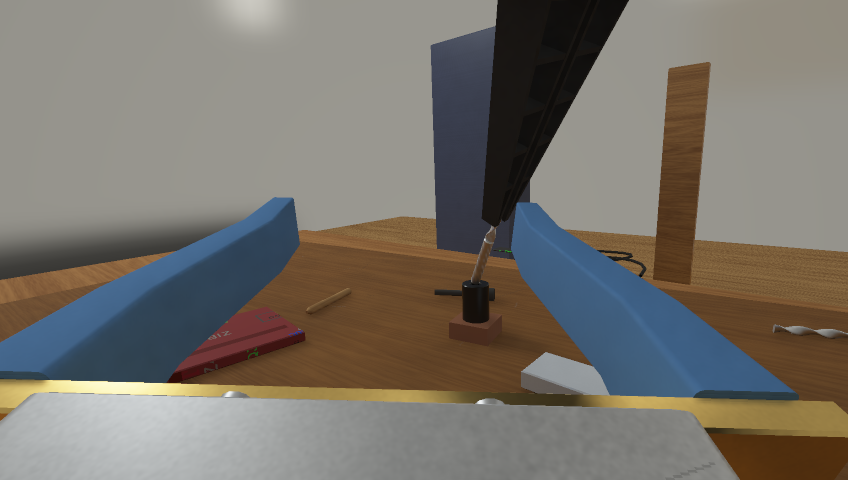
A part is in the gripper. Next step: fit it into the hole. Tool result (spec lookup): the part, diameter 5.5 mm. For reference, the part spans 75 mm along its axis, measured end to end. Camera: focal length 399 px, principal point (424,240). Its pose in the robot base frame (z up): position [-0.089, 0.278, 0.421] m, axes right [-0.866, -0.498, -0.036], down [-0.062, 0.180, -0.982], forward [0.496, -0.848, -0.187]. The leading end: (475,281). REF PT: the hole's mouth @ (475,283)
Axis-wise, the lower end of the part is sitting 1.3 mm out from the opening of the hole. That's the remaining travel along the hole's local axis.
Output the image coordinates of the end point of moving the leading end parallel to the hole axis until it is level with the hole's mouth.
(475,283)
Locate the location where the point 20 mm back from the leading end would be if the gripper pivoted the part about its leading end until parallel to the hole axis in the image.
(474,249)
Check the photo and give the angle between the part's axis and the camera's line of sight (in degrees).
46
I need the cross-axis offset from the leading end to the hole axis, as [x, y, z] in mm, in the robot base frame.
[0.2, -1.1, 0.0]
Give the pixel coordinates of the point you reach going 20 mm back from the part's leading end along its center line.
(483,257)
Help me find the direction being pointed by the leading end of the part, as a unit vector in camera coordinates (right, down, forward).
[-0.15, 0.74, 0.65]
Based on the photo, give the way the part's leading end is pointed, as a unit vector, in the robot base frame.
[0.40, -0.35, -0.85]
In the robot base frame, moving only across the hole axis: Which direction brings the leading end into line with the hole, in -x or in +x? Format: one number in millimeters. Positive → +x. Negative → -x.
0.2
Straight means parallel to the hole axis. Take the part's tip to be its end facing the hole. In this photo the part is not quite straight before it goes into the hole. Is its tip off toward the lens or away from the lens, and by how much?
Away from the lens, 29°
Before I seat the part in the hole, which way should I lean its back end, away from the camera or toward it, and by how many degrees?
Away from the camera, by 29 degrees.
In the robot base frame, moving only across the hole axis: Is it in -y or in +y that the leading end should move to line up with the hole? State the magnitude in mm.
1.1 mm -y
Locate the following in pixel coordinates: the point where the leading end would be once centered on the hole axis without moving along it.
(475,281)
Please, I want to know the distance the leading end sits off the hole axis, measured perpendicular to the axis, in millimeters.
1.1
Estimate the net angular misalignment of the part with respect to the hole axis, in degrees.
32
